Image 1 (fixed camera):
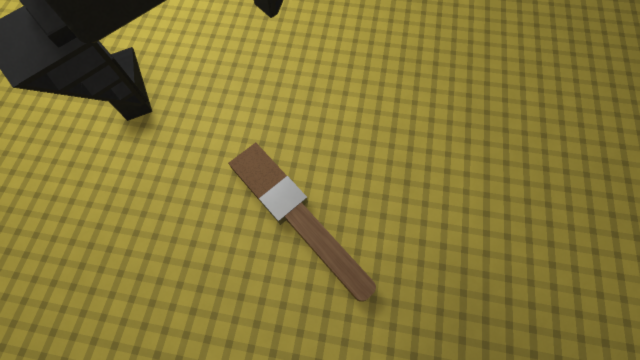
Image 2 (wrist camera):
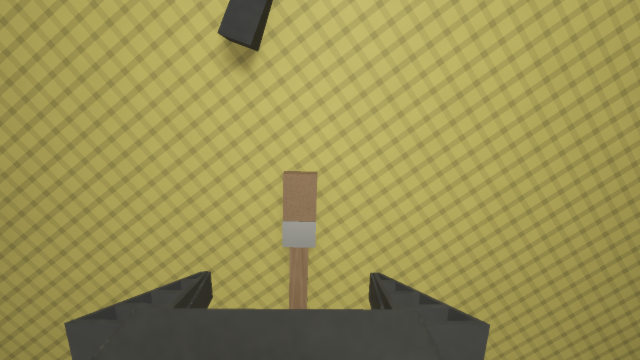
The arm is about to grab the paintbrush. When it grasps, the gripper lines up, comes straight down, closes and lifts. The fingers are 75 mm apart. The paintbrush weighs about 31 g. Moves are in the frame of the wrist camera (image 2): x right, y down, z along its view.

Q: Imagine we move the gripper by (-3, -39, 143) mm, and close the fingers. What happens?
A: It's held firmly, and lifts cleanly.

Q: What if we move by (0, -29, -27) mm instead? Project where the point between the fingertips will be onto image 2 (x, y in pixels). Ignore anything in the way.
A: (284, 234)

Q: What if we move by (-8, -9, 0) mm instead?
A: (274, 265)
